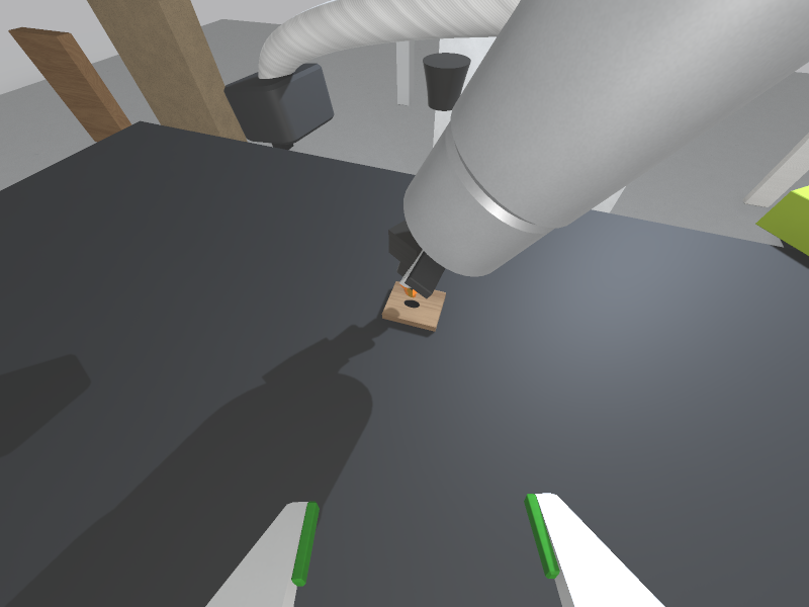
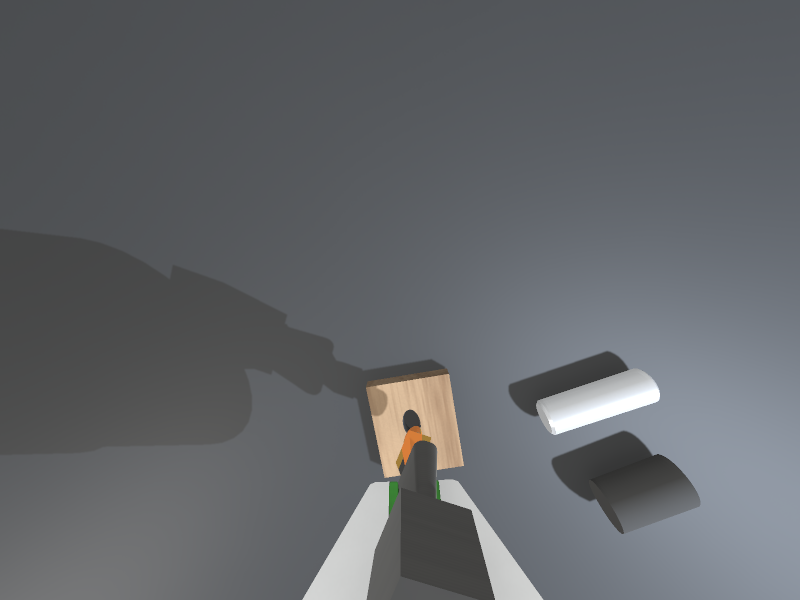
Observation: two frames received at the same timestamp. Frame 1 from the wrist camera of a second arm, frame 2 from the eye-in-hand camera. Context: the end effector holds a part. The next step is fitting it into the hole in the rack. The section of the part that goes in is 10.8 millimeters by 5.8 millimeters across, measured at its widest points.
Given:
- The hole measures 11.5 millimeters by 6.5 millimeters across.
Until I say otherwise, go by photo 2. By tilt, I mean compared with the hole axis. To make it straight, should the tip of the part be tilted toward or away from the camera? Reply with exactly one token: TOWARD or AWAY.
AWAY
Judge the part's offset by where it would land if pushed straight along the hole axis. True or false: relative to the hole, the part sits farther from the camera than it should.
False
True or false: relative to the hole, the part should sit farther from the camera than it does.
True
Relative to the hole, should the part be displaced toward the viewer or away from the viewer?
Away from the viewer
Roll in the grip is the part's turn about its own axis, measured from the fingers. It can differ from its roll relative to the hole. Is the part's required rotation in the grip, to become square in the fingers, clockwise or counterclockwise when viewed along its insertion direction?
Counterclockwise
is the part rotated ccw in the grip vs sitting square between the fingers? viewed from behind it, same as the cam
no
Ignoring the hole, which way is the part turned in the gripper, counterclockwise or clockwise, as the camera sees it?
It's turned clockwise in the gripper.
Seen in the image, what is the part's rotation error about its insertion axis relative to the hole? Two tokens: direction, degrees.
clockwise 30
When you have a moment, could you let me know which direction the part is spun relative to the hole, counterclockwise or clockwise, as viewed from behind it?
Clockwise
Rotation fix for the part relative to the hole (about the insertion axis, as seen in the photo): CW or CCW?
CCW
